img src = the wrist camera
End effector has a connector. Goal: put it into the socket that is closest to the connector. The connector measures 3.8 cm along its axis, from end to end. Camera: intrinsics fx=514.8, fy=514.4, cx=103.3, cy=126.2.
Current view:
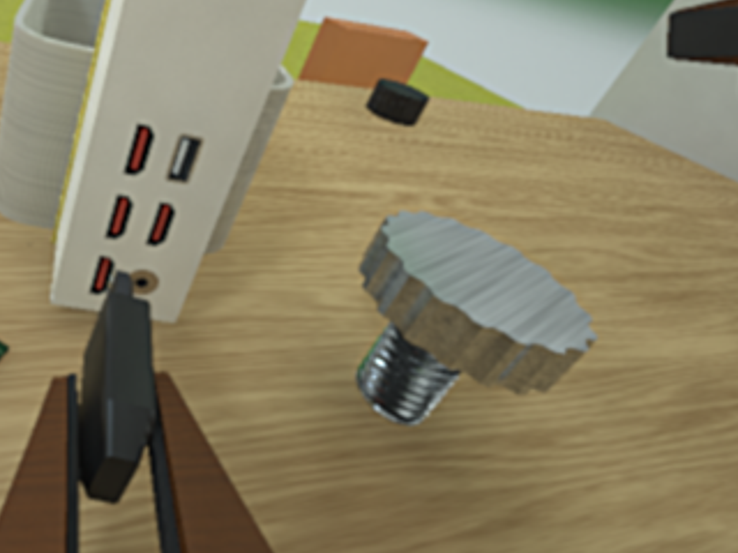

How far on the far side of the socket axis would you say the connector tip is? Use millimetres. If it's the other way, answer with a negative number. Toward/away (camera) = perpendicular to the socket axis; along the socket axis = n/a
0.7
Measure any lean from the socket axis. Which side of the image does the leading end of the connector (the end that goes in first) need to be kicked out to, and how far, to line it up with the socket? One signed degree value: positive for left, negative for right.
3°
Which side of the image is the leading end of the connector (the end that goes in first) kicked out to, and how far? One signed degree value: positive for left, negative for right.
-3°
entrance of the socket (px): (119, 218)
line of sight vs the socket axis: 38 degrees
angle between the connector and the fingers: 6 degrees
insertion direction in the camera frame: [-0.01, -0.47, 0.88]
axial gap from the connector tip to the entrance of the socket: 25.5 mm
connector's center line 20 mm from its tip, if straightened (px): (120, 378)
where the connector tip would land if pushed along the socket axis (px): (113, 220)
